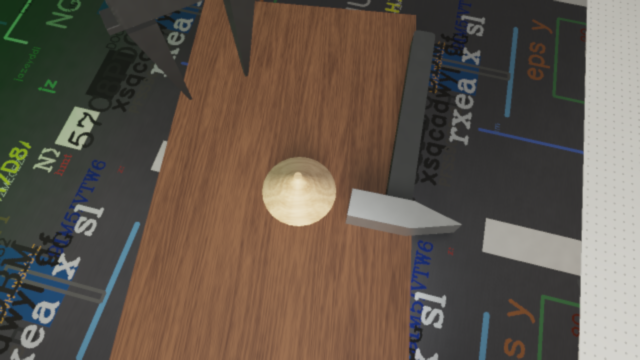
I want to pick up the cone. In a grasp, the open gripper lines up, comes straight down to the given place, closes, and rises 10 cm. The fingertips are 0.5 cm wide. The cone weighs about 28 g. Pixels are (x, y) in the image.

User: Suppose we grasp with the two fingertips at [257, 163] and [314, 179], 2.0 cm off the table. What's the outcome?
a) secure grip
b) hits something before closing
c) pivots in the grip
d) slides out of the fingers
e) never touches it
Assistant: b
